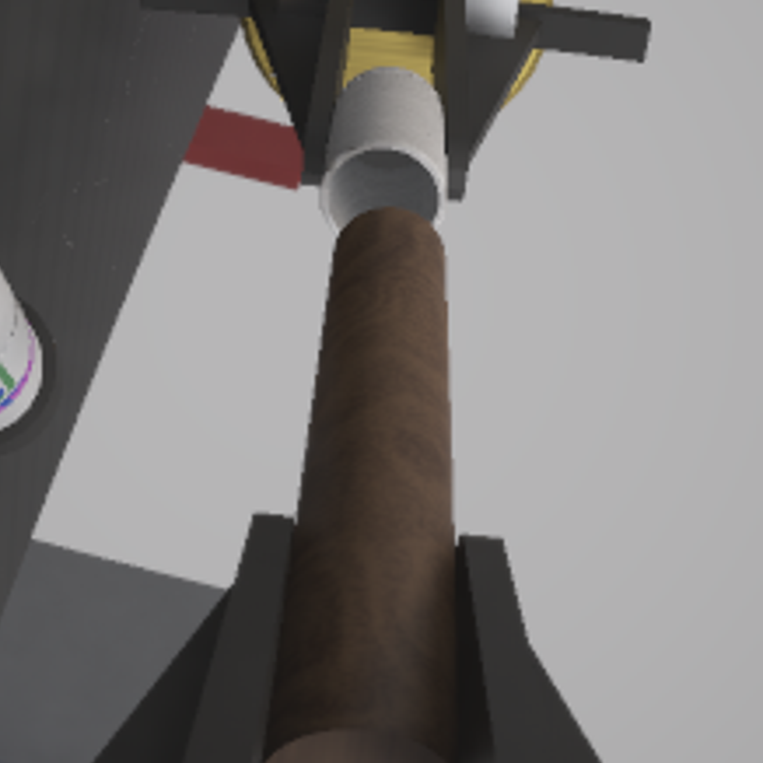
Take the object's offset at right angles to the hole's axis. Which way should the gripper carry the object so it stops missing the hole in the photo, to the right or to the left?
It should carry it to the left.
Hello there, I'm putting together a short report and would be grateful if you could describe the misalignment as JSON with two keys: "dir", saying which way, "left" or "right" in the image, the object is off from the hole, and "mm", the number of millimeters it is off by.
{"dir": "right", "mm": 1.5}
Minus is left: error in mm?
1.5 mm
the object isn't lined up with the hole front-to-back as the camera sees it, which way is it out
forward, toward the camera
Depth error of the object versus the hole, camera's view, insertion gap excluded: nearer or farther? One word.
nearer
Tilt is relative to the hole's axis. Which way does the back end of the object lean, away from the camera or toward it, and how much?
Toward the camera, 2 degrees.
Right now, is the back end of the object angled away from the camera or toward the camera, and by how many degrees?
Toward the camera, 2 degrees
